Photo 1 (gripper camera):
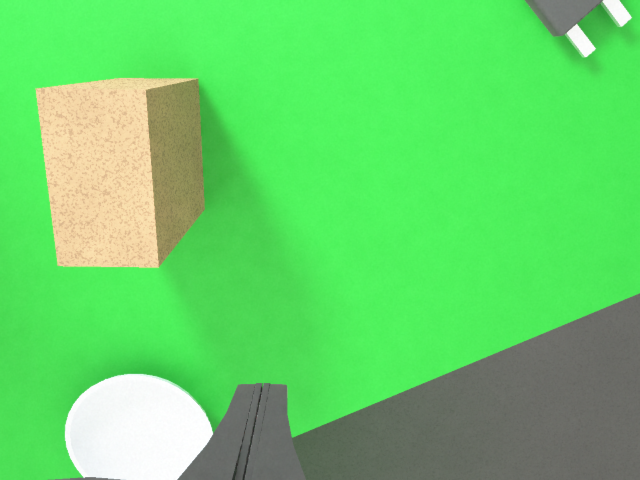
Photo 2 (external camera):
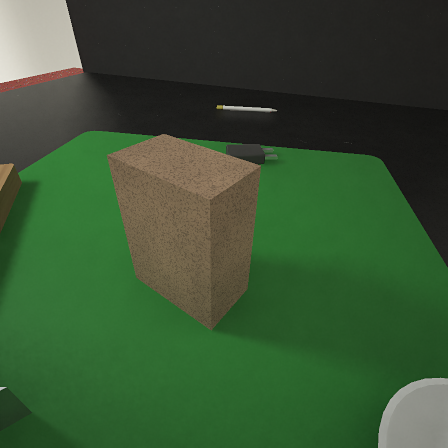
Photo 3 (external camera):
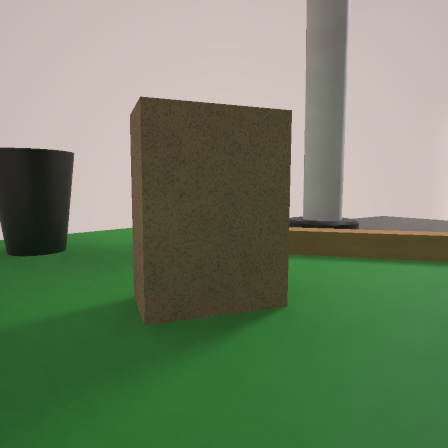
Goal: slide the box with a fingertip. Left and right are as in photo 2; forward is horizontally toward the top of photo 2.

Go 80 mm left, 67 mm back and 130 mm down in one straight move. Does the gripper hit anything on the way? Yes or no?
No
